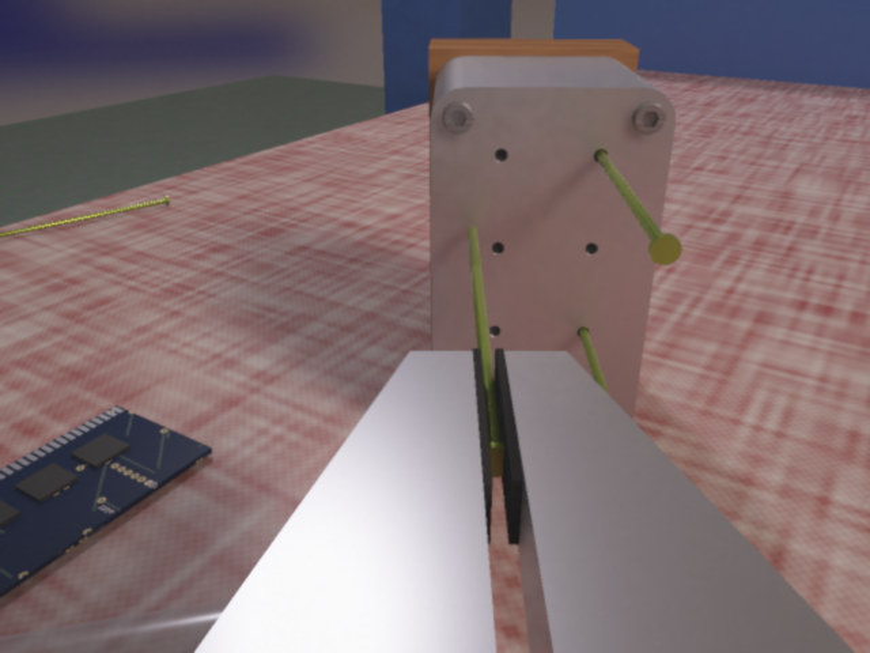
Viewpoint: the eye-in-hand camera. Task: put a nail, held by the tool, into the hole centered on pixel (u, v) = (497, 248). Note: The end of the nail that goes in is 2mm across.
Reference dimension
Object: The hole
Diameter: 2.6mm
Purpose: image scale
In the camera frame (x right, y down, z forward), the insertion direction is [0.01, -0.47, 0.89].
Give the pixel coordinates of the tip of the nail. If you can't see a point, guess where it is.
[471, 226]

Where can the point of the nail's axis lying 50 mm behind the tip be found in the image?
[483, 343]

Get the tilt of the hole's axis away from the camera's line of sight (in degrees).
21°

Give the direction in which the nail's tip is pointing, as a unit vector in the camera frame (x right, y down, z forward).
[0.00, -0.47, 0.88]

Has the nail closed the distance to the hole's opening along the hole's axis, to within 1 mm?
yes

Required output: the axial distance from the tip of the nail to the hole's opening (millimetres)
0.2 mm

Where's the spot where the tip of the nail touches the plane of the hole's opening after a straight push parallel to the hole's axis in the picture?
[471, 226]

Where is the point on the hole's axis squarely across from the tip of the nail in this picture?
[497, 248]

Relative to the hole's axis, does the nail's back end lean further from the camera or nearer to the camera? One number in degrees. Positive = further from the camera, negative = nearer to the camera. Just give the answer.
0

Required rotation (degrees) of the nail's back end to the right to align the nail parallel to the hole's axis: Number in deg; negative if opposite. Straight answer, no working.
-1

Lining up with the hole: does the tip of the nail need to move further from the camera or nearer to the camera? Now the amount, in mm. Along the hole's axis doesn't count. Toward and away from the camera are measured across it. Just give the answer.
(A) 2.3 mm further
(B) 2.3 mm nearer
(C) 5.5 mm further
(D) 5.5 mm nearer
C

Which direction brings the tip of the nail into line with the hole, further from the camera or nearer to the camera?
further

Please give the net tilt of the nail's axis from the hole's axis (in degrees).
1°
